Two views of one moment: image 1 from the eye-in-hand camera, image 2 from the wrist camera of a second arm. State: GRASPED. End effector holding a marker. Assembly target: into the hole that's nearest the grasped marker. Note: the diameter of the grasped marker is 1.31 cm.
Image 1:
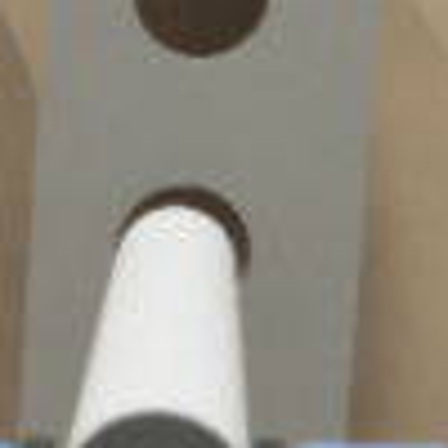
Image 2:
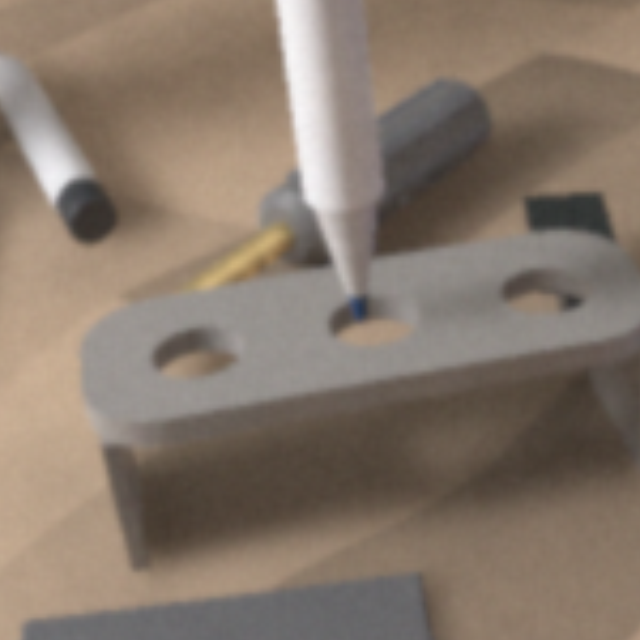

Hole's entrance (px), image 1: [183, 251]
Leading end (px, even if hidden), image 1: [178, 233]
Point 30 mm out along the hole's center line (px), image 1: [186, 301]
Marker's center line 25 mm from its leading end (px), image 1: [175, 266]
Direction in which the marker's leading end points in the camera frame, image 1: [0.01, -0.08, 1.00]
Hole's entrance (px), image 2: [374, 320]
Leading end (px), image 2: [361, 321]
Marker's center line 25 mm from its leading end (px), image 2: [345, 196]
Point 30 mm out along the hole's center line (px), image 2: [358, 166]
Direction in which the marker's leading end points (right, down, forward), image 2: [0.03, 0.78, 0.62]
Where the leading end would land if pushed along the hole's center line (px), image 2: [362, 324]
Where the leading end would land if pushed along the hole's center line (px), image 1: [178, 232]
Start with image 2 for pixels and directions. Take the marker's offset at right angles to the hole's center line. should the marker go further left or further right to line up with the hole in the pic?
further right
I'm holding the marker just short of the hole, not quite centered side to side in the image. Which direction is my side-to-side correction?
Rightward.
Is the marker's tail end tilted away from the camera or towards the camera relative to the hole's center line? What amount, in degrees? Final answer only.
1° towards
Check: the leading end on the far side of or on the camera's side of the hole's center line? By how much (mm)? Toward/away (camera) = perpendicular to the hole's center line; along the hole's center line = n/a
1.1 mm to the camera's side
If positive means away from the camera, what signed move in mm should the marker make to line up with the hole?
+1.1 mm
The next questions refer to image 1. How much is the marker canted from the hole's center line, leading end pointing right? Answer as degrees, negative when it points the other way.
1
